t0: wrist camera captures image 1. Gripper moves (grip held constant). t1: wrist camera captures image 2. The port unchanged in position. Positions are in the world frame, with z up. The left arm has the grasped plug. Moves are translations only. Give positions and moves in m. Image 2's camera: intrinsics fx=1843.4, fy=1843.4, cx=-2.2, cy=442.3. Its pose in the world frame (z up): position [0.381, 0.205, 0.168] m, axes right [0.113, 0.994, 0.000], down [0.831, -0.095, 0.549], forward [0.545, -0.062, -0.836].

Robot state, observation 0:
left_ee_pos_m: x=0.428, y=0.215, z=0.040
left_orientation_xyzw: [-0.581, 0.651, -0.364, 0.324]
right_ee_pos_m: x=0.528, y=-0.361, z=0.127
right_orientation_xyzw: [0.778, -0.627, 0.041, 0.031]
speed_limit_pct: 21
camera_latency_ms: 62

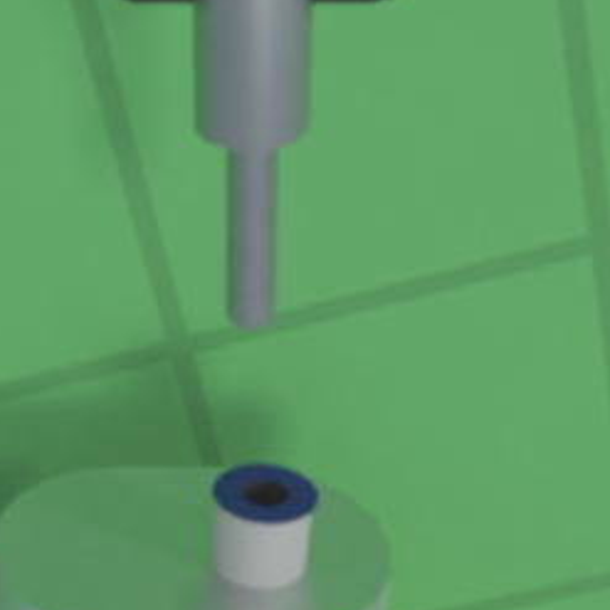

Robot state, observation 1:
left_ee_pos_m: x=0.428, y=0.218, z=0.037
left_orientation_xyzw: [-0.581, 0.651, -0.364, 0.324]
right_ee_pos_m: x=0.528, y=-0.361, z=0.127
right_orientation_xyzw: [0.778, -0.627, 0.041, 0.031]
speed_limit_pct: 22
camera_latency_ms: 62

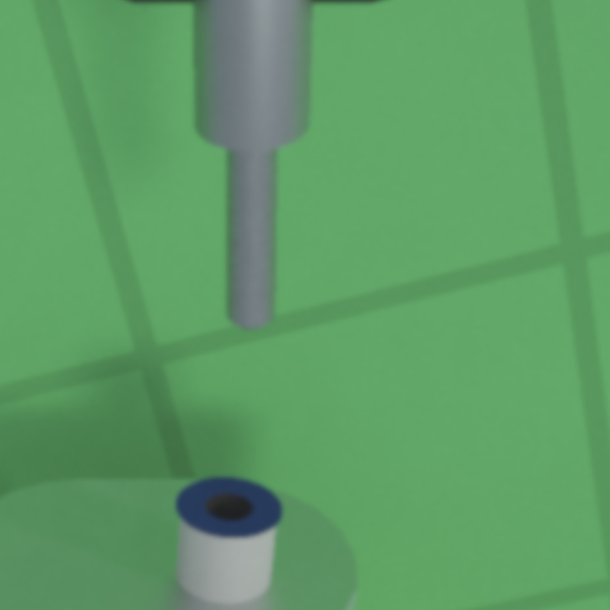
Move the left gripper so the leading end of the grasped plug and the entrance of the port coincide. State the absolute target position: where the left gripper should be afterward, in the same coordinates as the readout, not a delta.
x=0.449, y=0.216, z=0.034
